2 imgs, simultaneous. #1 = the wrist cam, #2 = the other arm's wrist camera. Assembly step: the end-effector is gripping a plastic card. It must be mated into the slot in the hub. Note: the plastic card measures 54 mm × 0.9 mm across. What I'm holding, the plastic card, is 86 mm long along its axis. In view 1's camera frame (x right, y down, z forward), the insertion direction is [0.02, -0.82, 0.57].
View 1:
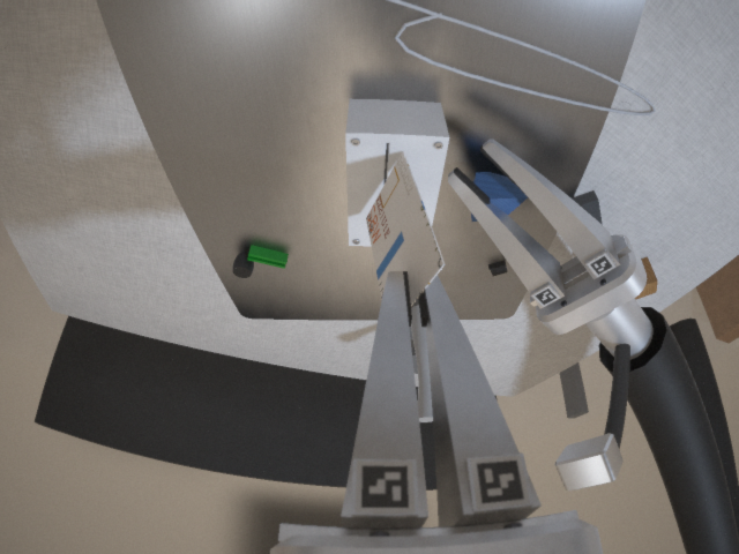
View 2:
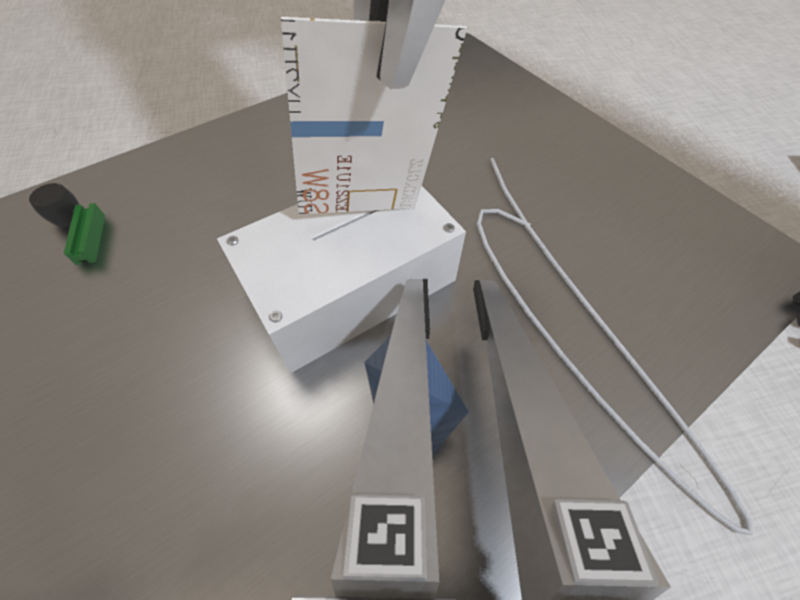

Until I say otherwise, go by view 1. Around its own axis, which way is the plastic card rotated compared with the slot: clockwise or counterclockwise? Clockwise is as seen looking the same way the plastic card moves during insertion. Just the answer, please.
Clockwise
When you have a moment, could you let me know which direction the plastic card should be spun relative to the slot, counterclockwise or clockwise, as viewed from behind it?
Counterclockwise
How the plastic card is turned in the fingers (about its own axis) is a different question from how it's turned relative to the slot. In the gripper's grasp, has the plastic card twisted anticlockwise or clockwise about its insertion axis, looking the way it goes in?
Clockwise
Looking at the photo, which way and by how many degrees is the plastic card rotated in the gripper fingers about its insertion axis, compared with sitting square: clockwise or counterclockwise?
clockwise, 22°
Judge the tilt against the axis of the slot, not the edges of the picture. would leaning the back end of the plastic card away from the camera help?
yes
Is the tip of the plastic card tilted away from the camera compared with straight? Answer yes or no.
yes
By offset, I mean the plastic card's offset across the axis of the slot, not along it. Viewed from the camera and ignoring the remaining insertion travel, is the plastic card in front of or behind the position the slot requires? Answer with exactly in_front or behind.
behind
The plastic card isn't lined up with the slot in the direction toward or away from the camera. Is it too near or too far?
Too far
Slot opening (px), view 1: (385, 180)
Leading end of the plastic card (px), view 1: (383, 186)
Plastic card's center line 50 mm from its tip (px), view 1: (399, 246)
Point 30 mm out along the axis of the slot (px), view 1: (385, 215)
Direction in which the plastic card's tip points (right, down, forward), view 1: [-0.13, -0.77, 0.62]
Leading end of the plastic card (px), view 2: (358, 210)
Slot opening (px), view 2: (364, 214)
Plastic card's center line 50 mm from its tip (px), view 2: (367, 123)
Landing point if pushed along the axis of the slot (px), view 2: (359, 215)
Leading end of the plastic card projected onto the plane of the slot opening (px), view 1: (383, 183)
